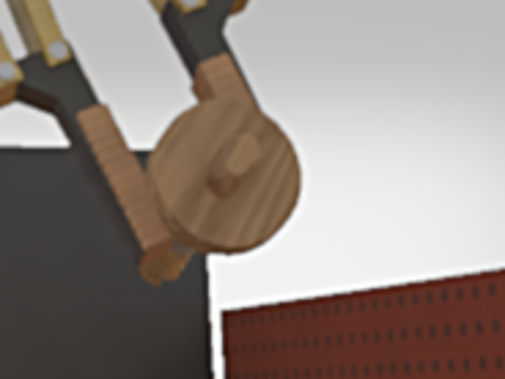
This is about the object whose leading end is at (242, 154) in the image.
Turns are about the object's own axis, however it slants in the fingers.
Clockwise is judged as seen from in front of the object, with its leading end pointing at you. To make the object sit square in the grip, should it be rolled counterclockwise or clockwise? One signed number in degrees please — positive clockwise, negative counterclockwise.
31
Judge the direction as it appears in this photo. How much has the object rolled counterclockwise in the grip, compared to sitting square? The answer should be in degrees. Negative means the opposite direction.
31
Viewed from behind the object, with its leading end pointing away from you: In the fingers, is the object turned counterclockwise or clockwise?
Clockwise
